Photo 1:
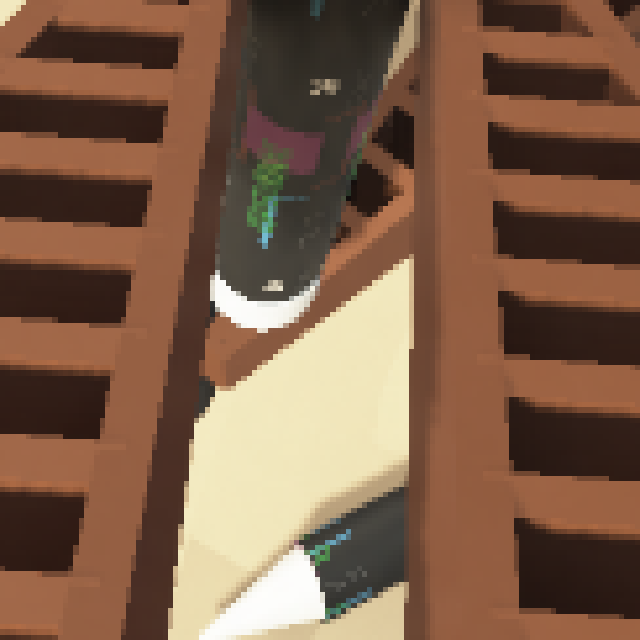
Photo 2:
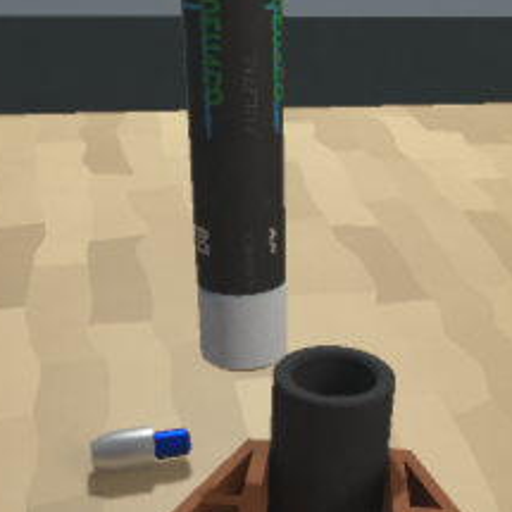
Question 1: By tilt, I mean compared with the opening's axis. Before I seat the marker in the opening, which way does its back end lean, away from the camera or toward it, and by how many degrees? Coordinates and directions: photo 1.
Toward the camera, by 4 degrees.
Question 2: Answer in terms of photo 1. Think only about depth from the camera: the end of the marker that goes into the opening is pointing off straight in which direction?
Away from the camera
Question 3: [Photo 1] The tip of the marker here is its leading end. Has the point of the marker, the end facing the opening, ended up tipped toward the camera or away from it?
Away from it
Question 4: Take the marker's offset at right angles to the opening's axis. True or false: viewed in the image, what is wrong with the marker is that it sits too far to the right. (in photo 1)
True
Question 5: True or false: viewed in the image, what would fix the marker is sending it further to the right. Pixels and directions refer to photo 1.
False
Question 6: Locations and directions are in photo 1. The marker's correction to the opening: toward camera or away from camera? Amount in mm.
Away from camera, 5.1 mm.
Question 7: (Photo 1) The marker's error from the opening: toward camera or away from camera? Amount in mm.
Toward camera, 5.1 mm.
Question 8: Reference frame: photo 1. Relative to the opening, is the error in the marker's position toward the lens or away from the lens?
Toward the lens
